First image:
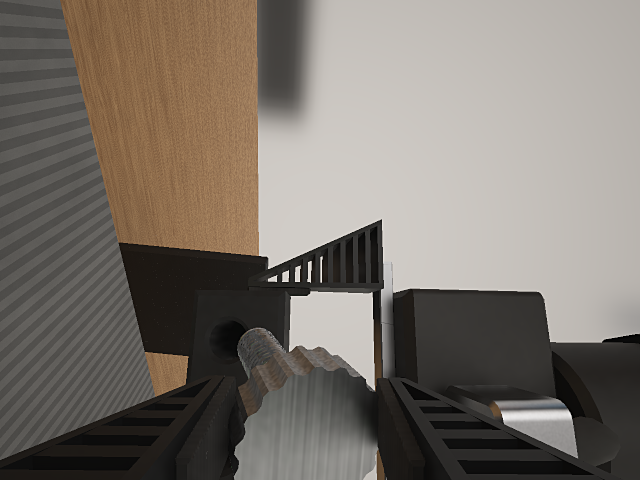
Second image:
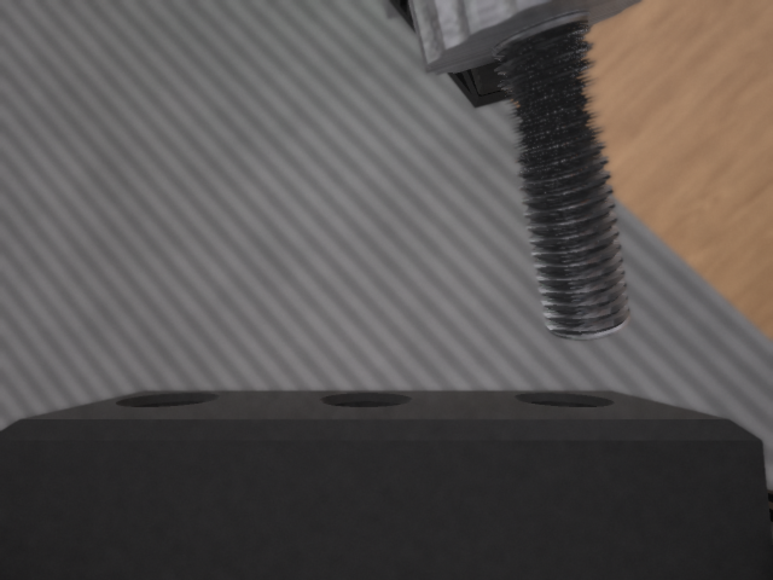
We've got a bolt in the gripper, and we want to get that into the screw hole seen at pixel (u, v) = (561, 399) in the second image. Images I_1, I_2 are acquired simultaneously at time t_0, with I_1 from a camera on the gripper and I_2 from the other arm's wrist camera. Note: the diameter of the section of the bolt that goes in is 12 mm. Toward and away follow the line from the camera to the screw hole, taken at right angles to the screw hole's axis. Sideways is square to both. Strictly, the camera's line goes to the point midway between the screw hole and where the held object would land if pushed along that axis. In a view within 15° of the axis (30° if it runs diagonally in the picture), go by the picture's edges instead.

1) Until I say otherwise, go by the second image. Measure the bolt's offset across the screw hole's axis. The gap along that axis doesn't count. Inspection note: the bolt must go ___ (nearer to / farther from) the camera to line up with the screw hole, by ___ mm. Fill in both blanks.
Farther from, 11 mm
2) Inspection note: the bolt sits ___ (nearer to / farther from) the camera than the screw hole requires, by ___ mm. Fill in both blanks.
Nearer to, 11 mm
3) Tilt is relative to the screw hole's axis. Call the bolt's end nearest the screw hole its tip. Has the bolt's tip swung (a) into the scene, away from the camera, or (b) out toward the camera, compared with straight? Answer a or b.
a
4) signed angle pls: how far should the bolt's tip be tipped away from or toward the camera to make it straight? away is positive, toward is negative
-27°
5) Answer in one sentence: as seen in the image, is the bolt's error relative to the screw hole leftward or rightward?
Its error is rightward.
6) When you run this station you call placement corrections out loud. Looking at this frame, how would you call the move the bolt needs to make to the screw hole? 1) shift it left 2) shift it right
1
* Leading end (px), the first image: (256, 345)
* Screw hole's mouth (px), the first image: (227, 340)
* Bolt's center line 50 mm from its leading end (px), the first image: (315, 444)
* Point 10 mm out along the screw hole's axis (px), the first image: (219, 341)
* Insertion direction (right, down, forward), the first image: [-0.01, 0.23, 0.97]
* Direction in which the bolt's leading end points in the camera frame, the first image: [-0.38, -0.07, 0.92]
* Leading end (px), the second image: (586, 323)
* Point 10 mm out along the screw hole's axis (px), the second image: (559, 341)
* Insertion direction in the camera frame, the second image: [0.00, 0.99, -0.11]
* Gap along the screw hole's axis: 13 mm
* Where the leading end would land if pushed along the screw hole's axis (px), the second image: (591, 412)
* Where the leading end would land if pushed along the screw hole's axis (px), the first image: (262, 342)
